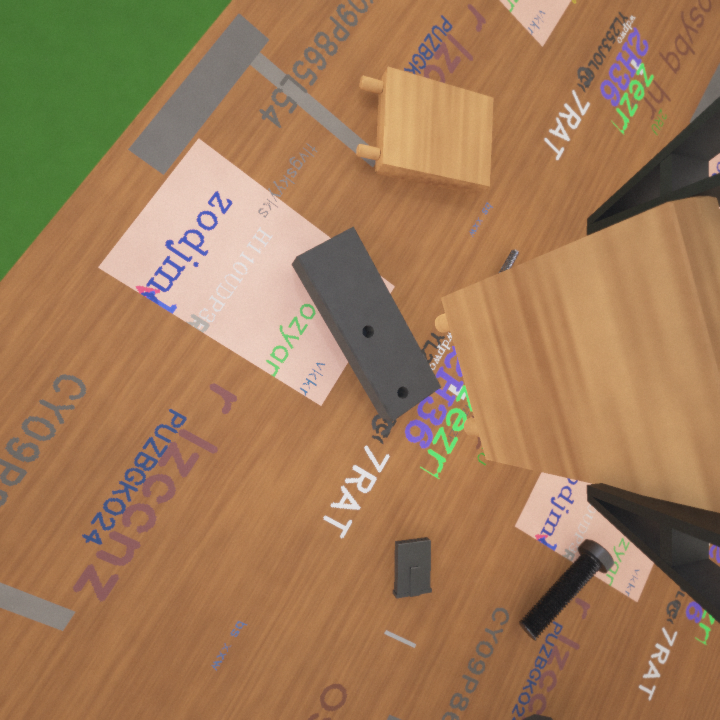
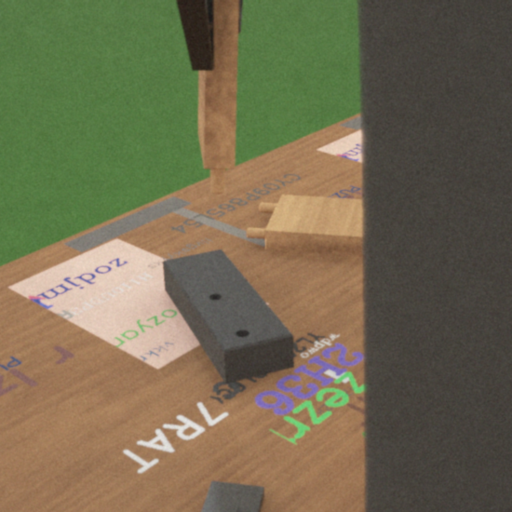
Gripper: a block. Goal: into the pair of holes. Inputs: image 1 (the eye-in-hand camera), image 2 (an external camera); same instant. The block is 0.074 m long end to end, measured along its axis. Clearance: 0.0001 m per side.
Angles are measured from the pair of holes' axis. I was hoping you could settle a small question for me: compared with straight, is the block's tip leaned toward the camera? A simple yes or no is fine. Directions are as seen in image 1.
Yes

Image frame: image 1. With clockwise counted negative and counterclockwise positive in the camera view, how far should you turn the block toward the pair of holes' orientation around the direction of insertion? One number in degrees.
+16°

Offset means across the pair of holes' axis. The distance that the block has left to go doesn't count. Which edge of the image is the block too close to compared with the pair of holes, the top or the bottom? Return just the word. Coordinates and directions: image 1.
bottom

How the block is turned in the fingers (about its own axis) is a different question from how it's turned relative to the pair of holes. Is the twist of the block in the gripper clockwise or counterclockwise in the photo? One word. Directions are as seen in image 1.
counterclockwise

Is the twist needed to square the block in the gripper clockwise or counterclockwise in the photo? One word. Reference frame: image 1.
clockwise

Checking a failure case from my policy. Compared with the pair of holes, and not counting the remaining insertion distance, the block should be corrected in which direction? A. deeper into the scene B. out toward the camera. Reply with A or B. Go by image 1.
A

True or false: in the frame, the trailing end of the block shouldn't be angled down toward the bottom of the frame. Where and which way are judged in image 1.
False
